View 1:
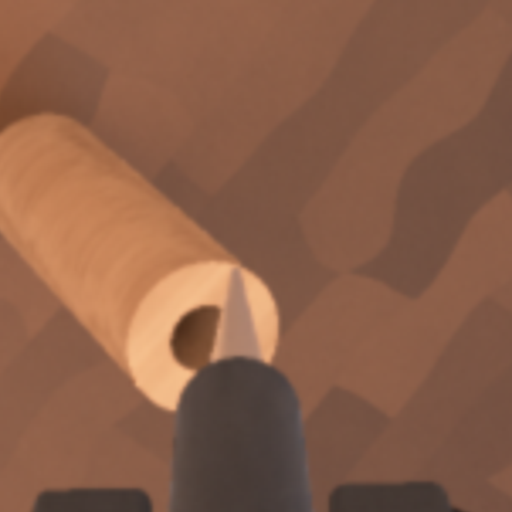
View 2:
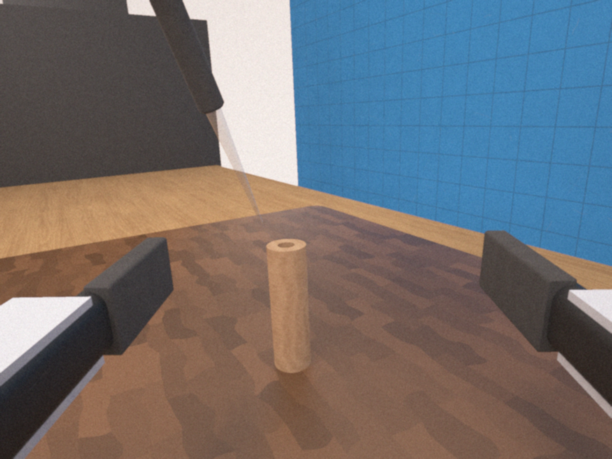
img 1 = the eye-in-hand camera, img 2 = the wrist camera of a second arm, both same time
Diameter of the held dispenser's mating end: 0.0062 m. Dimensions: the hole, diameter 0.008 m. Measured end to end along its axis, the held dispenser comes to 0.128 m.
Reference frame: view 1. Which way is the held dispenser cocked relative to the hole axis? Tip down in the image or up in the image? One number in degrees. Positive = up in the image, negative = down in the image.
-8

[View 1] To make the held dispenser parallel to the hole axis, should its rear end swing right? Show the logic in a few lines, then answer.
Tip at (235, 273)
50 mm back along its center line: (238, 399)
If it were straight, that would be at (446, 461)
The difference has a component of 195.2 px left
At about 10.77 px/mm, that's 195.2 / 10.77 = 18.1 mm
Its rear end leans asin(18.1 / 50) = 21° that way, so its tip points right
Answer: yes

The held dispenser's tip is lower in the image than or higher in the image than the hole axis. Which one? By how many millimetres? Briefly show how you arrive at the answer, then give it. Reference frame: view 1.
Tip at (235, 273), hole at (203, 338)
Gap along the axis ≈ 10.3 mm
Pushed straight in, it lands at (201, 242)
Its miss has a component of 96.4 px up in the image
Scale that way ≈ 8.43 px/mm
Offset = 96.4 / 8.43 = 11.4 mm
Answer: higher, 11.4 mm
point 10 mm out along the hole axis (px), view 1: (236, 370)
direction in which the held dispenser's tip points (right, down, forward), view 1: [0.03, -0.30, 0.95]
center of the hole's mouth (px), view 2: (286, 244)
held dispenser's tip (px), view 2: (261, 222)
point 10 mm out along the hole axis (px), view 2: (285, 223)
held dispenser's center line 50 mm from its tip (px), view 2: (217, 119)
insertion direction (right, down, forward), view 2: [0.04, 0.96, 0.28]
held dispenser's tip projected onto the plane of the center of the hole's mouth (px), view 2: (263, 243)
